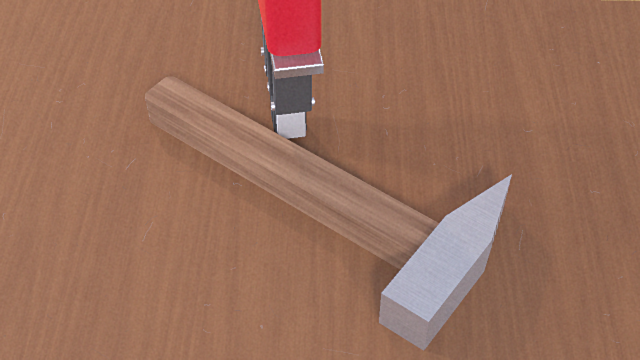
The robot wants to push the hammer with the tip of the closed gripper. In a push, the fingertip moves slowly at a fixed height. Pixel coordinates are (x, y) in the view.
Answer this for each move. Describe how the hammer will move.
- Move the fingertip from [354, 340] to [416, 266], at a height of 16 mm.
It slides along with almost no turn.
